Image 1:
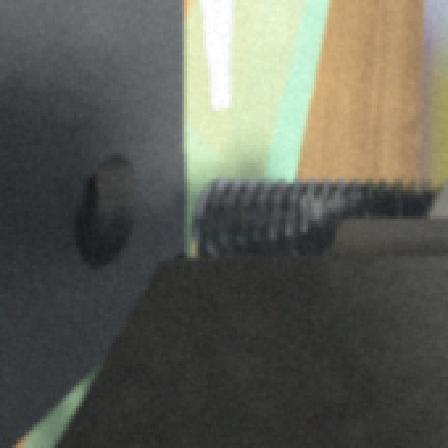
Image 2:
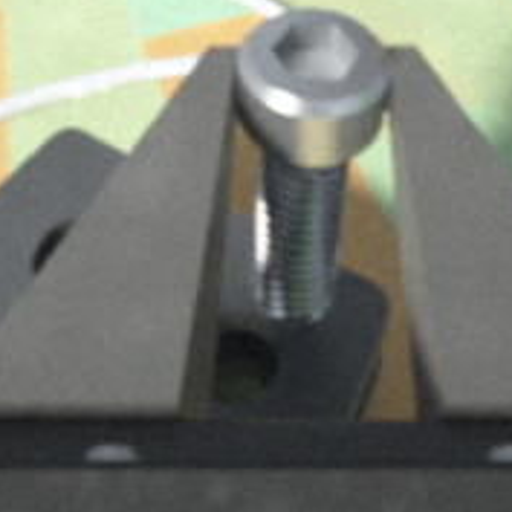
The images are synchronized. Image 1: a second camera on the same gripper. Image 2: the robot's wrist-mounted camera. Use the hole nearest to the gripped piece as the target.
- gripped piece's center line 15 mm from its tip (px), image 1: [296, 223]
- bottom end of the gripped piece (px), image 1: [207, 223]
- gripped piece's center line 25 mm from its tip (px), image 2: [301, 197]
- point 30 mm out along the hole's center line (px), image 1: [303, 209]
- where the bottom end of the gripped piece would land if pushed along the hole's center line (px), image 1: [146, 224]
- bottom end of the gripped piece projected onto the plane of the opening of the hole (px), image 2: [291, 318]
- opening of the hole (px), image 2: [236, 354]
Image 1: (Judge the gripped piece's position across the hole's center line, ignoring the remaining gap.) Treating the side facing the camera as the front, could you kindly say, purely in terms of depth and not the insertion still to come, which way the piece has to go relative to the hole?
Toward the front
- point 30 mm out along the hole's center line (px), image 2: [234, 256]
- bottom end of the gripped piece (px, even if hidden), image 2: [292, 286]
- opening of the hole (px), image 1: [109, 210]
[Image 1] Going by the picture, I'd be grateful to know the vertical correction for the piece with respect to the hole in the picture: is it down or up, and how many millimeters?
Up, 2 mm
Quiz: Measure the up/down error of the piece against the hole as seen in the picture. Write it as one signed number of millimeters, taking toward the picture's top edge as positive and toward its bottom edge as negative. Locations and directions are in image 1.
-2 mm
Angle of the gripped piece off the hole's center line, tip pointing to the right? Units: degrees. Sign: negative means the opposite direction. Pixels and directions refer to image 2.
-2
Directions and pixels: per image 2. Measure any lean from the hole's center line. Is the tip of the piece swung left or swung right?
It's swung left.
